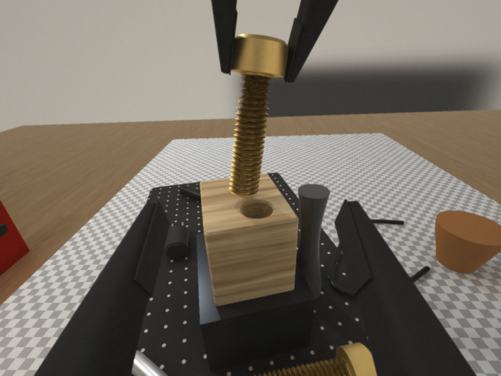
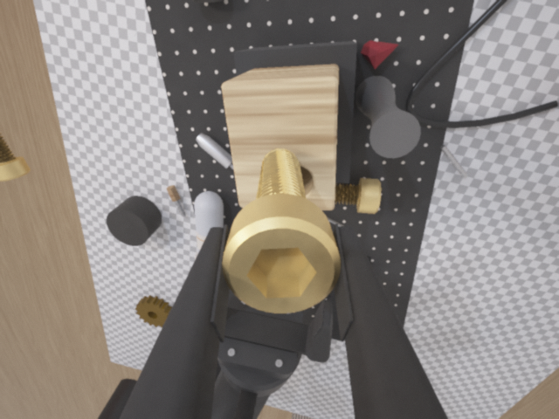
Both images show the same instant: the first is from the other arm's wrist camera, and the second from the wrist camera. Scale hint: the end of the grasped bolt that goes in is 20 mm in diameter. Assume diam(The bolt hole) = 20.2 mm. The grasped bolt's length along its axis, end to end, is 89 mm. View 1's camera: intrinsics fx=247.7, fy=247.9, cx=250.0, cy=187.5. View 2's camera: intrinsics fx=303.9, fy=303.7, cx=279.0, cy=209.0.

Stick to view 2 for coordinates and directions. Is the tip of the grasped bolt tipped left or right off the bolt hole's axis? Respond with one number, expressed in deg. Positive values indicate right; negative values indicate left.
-7.9

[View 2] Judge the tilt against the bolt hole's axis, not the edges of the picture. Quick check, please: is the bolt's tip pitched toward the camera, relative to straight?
No

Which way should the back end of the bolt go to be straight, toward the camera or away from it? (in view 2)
Away from the camera, by 7.5°.

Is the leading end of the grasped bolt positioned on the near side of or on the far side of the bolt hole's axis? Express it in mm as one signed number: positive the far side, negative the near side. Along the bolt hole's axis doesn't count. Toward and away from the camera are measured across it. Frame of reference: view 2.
-9.3

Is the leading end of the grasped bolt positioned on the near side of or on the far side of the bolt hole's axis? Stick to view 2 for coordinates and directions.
Near side

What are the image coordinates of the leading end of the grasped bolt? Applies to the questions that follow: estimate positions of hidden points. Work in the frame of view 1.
(243, 191)

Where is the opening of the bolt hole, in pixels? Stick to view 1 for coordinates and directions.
(257, 208)

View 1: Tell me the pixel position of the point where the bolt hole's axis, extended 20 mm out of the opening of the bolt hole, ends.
(256, 180)

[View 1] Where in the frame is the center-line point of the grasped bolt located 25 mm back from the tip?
(247, 155)

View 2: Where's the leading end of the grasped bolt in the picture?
(280, 166)

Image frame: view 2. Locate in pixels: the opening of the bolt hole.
(295, 182)

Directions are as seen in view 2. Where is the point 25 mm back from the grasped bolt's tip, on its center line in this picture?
(280, 183)

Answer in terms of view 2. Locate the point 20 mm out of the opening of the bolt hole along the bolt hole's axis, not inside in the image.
(290, 199)

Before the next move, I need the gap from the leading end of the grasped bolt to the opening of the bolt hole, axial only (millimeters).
6.7

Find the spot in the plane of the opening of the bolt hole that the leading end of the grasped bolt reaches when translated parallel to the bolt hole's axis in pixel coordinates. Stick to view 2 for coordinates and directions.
(282, 161)

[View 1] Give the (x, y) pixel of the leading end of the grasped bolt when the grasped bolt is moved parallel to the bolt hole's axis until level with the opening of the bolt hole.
(243, 200)
